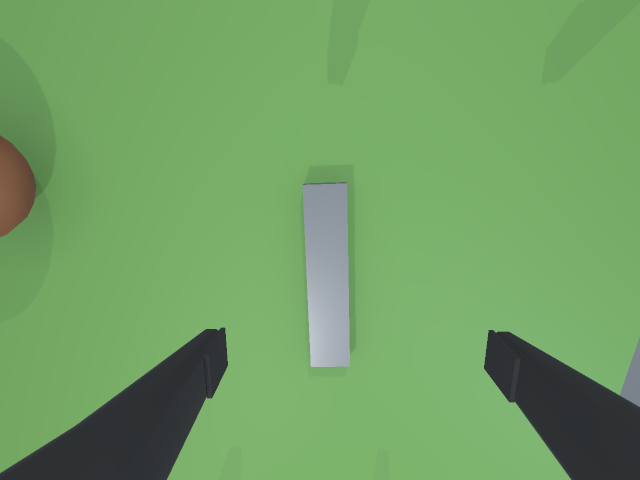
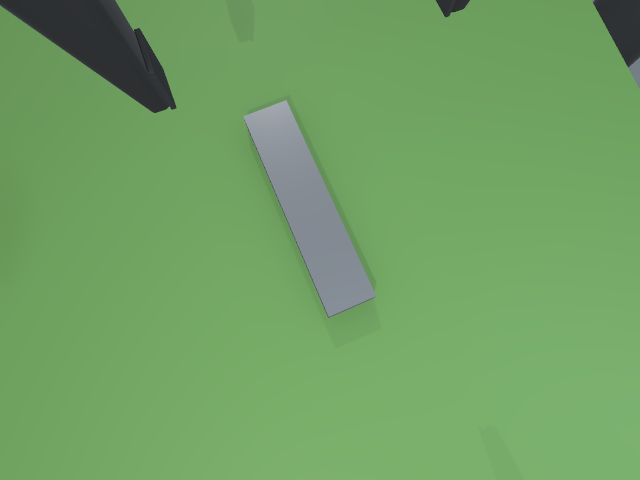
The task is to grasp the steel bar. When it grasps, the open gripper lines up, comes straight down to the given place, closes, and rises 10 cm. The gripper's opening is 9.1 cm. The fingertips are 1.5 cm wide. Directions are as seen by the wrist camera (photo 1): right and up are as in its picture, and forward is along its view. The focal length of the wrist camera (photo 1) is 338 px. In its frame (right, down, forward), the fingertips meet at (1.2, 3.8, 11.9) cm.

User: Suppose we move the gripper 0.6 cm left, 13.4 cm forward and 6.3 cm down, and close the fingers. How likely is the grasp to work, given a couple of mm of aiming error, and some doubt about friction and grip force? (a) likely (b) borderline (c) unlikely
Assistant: c

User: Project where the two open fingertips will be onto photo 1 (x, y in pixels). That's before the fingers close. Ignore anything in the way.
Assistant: (268, 374) and (390, 376)

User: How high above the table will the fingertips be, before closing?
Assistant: 0.2 cm

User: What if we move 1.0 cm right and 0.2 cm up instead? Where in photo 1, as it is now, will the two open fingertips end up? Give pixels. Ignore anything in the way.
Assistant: (253, 339) and (513, 342)
